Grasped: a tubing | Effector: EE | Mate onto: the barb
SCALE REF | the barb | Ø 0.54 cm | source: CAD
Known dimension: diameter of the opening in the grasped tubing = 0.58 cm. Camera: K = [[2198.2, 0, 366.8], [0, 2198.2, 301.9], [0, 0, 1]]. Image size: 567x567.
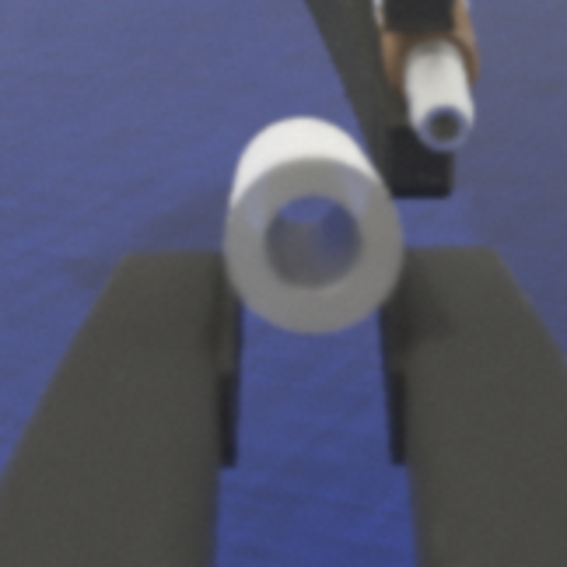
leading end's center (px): [302, 185]
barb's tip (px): [444, 127]
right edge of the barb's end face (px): [469, 125]
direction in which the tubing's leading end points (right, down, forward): [-0.04, -0.13, 0.99]
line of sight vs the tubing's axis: 4°
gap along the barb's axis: 15 mm
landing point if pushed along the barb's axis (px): [301, 121]
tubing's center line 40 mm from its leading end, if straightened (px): [305, 414]
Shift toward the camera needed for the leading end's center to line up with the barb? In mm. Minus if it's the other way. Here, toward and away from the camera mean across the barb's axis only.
-2
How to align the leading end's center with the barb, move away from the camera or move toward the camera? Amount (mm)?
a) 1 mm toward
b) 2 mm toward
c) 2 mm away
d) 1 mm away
c
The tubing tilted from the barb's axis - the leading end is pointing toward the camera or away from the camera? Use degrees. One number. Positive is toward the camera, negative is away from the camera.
-16
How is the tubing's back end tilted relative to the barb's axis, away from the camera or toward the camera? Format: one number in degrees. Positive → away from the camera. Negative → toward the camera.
-16
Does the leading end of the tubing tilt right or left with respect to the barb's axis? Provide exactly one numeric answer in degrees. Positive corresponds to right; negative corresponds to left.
-2
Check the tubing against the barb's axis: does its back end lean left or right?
right
